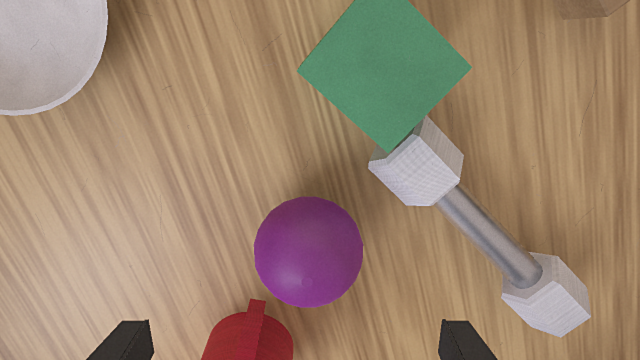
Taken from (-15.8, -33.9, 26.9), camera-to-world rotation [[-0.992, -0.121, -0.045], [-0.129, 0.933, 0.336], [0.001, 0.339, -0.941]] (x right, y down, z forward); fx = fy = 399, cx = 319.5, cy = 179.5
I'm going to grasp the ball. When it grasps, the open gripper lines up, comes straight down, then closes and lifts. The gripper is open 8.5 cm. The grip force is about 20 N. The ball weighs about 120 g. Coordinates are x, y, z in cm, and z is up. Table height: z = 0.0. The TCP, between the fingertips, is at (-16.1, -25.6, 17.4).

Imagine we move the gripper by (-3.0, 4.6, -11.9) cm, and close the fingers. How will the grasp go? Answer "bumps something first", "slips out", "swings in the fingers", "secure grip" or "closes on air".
bumps something first

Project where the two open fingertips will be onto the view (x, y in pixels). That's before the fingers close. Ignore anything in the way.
(277, 265) and (415, 265)

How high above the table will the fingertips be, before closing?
5.5 cm
